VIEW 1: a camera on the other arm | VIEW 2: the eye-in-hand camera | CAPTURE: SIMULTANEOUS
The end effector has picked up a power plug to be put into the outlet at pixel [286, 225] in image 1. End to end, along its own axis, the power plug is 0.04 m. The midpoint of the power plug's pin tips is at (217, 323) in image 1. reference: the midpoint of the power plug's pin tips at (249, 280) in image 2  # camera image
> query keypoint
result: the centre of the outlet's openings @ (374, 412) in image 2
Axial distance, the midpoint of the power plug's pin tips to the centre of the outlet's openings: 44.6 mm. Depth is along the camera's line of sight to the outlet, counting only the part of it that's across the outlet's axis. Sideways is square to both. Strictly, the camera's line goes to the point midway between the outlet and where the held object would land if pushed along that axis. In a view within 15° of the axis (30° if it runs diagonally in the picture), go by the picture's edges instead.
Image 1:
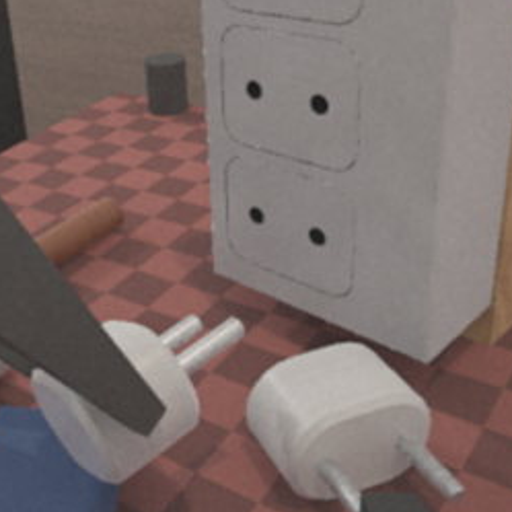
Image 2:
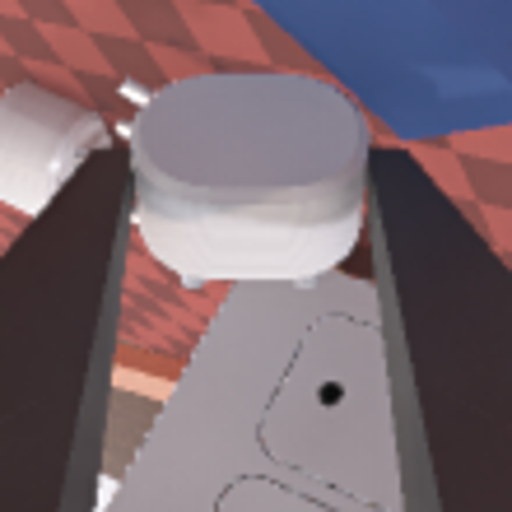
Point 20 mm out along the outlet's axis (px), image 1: (236, 257)
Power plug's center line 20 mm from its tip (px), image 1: (144, 374)
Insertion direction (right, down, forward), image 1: [0.74, -0.36, 0.57]
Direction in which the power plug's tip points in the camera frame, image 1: [0.81, -0.48, 0.34]
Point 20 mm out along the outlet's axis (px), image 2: (354, 369)
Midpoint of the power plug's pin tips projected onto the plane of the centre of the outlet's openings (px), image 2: (306, 385)
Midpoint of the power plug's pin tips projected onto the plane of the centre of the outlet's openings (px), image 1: (335, 241)

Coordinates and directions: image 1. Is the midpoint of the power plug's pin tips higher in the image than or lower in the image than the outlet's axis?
Lower

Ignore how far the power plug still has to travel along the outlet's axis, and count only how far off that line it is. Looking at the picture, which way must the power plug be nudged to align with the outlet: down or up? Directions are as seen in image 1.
Up

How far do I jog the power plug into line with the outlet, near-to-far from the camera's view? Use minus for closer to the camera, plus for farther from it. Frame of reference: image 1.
+10.6 mm

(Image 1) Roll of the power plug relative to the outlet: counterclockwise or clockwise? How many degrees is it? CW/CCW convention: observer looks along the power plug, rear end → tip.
30° counterclockwise

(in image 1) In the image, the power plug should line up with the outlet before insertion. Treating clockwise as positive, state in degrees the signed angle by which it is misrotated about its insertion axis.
-30°

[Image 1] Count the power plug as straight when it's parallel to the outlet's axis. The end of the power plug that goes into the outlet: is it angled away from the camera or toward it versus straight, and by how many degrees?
Toward the camera, 15°

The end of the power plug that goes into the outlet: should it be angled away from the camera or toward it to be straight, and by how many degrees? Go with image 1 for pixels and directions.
Away from the camera, 15°

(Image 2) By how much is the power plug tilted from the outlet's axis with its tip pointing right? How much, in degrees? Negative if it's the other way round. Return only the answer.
-15

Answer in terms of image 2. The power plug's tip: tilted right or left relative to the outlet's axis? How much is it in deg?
15° left
